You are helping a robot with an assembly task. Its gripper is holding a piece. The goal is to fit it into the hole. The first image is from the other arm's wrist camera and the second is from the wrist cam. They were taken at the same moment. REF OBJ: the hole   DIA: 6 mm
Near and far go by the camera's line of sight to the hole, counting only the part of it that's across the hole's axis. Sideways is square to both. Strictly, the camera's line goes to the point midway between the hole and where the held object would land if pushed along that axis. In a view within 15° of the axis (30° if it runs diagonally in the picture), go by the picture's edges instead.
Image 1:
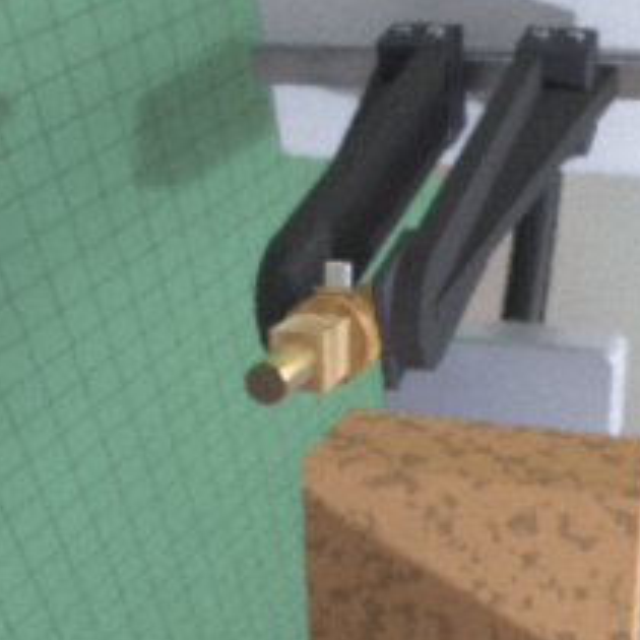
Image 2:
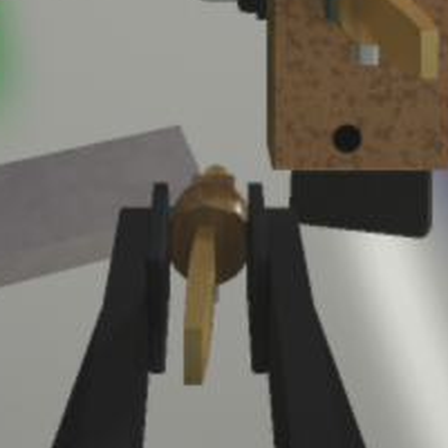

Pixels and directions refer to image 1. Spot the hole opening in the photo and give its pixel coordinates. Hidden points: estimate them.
(469, 468)
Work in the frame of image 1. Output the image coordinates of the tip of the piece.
(265, 384)
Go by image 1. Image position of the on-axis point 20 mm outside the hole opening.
(503, 406)
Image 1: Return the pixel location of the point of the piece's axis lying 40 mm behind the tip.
(357, 319)
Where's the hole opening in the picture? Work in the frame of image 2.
(347, 138)
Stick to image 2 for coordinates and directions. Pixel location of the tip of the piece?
(216, 178)
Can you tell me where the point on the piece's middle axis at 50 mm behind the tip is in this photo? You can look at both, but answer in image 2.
(201, 290)
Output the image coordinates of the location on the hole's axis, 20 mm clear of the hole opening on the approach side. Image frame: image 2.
(368, 179)
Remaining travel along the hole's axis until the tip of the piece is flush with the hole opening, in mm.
0.6 mm
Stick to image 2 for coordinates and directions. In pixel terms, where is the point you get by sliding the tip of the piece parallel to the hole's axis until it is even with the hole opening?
(216, 177)
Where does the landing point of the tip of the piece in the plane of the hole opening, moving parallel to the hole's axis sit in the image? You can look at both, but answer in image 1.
(263, 385)
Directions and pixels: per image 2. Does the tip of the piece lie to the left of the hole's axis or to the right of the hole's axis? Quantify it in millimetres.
left, 27.3 mm
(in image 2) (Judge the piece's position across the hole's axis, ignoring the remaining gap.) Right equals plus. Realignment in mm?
27.3 mm
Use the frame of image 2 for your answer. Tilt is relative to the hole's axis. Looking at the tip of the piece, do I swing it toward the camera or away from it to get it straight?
Toward
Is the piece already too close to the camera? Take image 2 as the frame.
No
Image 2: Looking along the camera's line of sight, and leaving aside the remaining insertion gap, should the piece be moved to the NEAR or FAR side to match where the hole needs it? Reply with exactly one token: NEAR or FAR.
NEAR
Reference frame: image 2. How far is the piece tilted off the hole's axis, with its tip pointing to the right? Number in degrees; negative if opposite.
1
